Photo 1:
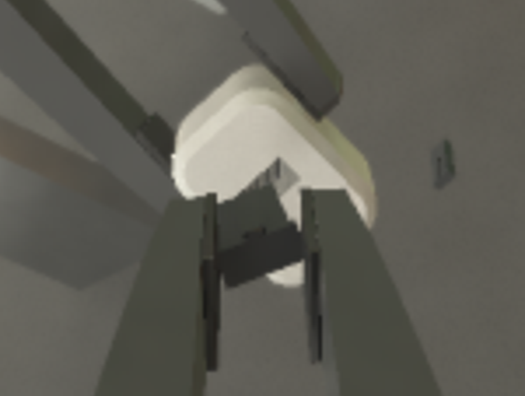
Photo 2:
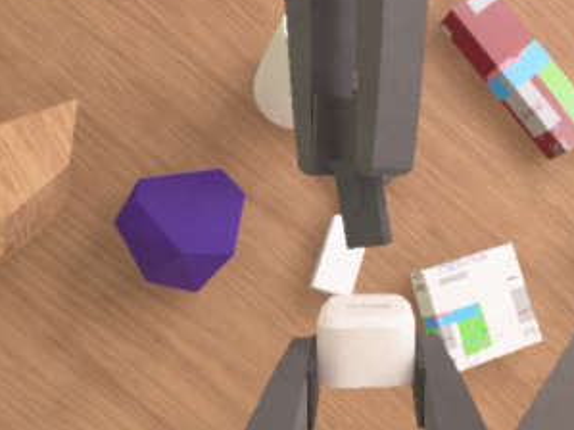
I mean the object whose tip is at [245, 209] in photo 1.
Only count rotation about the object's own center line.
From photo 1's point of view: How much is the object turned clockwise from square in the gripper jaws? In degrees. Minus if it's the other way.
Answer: -16

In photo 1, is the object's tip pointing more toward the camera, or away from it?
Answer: Away

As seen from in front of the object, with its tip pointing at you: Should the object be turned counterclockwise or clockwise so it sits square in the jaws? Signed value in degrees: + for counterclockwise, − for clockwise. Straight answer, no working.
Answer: 16

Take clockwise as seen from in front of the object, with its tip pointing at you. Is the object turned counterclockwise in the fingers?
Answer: No

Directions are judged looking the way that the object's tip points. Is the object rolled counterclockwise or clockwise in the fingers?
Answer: Counterclockwise
